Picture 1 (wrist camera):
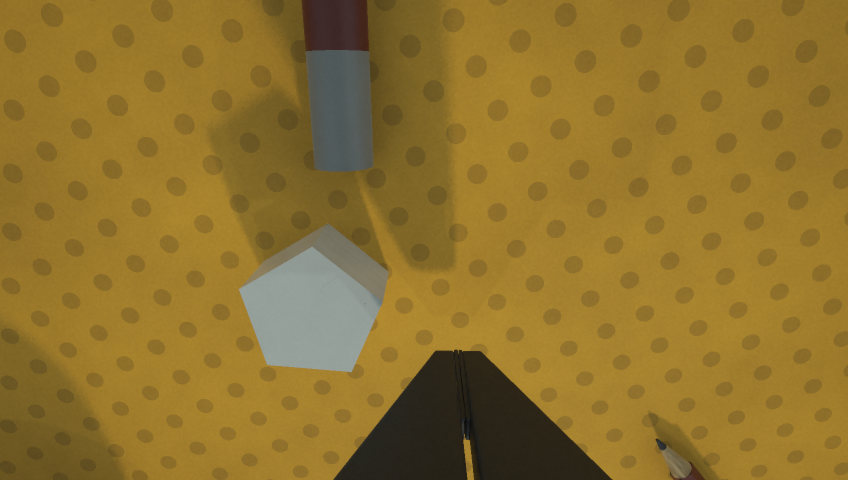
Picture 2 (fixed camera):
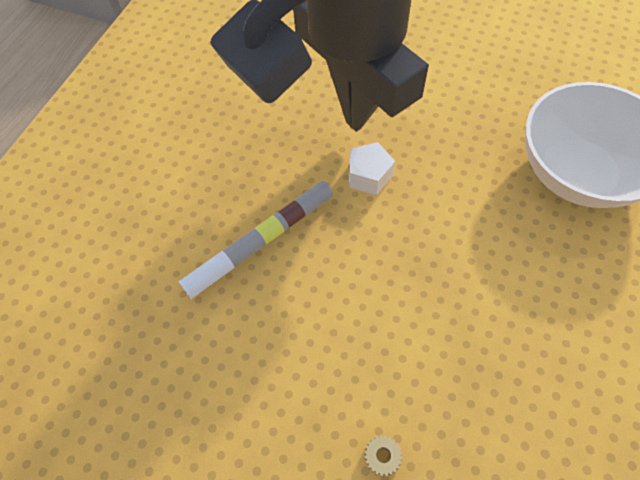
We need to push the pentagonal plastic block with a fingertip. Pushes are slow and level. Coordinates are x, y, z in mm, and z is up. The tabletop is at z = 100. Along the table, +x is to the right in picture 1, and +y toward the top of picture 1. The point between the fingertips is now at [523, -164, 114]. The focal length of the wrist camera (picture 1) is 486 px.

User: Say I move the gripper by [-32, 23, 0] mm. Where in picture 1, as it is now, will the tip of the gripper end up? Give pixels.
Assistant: [347, 286]

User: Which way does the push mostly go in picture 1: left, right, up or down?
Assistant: left

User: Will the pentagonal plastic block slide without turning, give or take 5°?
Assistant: No

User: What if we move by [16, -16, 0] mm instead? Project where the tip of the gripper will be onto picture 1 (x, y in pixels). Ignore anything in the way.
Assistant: [507, 404]
